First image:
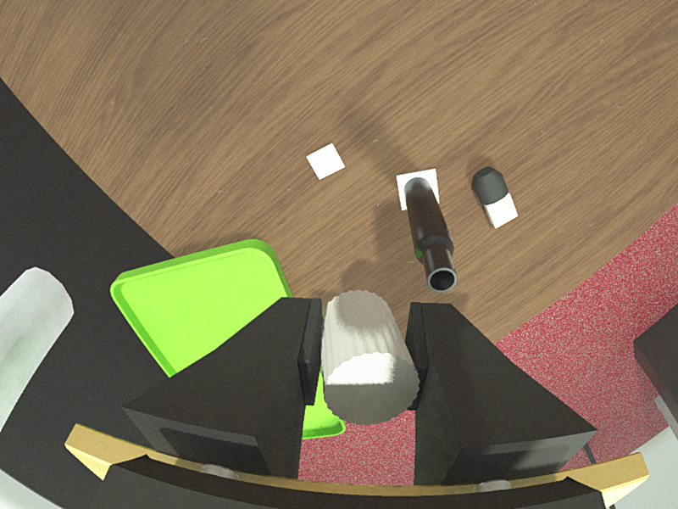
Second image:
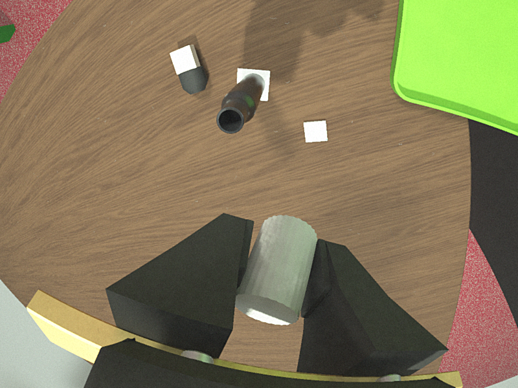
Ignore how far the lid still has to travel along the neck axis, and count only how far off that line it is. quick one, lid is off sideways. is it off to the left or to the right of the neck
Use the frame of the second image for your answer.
to the right
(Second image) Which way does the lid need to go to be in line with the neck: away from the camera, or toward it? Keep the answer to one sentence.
It needs to go toward the camera.
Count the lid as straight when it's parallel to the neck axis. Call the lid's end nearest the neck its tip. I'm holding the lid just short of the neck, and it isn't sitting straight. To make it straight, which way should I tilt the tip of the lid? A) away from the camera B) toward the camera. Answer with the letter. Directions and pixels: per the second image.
A
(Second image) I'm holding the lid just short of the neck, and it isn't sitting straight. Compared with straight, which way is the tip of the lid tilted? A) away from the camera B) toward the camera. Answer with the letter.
B
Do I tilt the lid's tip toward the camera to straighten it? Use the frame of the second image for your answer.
No.
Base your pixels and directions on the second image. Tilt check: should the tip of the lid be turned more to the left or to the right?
left
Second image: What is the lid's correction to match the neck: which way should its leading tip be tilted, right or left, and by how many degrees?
Left, 10 degrees
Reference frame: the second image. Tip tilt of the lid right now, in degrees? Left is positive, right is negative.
-10°
